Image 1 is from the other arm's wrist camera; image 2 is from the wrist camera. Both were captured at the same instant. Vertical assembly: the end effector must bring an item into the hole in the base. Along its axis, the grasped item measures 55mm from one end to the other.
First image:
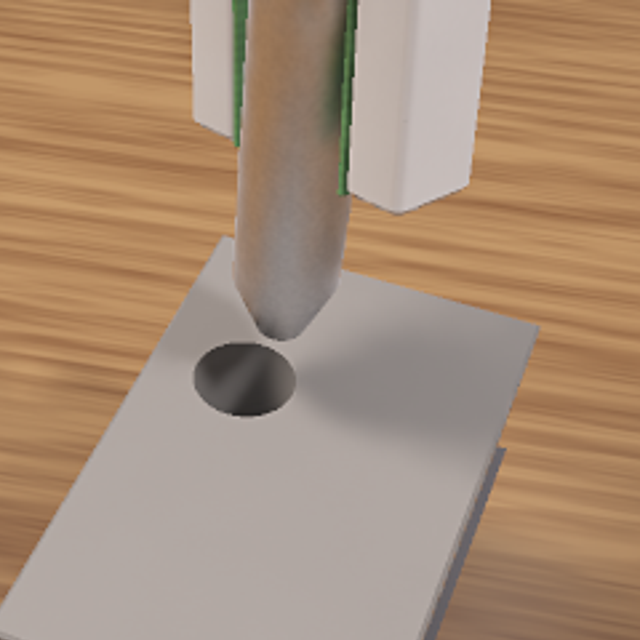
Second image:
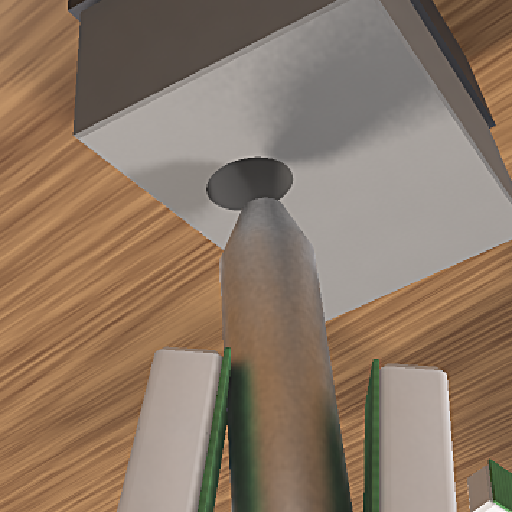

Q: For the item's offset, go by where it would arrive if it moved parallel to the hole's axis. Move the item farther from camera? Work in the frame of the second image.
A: Yes
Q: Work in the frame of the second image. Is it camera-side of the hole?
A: Yes.
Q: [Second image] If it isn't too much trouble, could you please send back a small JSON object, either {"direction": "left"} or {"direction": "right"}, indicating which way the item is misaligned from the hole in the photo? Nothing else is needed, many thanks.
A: {"direction": "right"}
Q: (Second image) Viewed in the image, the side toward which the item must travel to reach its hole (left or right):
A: Left
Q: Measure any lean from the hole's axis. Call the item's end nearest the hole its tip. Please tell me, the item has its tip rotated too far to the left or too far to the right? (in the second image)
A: Too far to the right.
